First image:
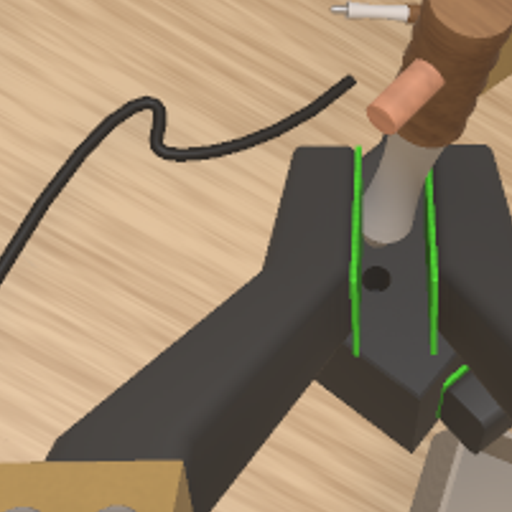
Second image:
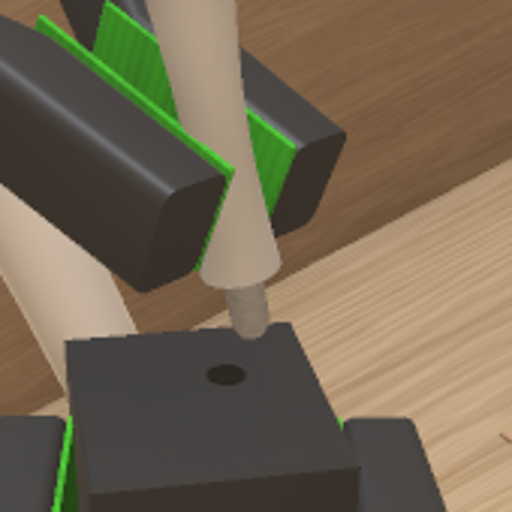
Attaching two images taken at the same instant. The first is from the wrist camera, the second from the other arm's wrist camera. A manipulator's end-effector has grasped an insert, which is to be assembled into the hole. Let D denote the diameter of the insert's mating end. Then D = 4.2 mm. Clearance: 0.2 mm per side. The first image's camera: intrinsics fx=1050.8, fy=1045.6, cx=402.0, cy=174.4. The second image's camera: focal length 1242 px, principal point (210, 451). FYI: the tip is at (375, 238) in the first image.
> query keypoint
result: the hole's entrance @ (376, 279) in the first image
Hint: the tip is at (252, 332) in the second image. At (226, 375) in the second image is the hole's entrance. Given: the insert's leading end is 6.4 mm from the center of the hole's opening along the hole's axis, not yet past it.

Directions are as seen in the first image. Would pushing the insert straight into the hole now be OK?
Not yet. Tilt the insert's back end 9 deg to the left and 6 deg away from the viewer, pivoting on its tip. Move the insert 3.4 mm toward the viewer. Then push it straight in.
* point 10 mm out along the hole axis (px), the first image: (378, 245)
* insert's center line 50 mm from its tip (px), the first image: (452, 49)
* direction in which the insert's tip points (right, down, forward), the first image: [-0.19, 0.47, 0.86]
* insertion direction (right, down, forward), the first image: [-0.05, 0.57, 0.82]
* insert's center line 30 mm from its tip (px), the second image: (201, 55)
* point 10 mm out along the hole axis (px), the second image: (227, 293)
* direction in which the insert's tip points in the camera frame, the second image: [0.18, 0.80, 0.58]
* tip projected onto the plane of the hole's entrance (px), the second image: (251, 384)
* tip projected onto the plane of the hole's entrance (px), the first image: (374, 260)
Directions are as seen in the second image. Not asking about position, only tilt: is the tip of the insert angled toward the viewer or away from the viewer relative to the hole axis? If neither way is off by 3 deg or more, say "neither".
neither
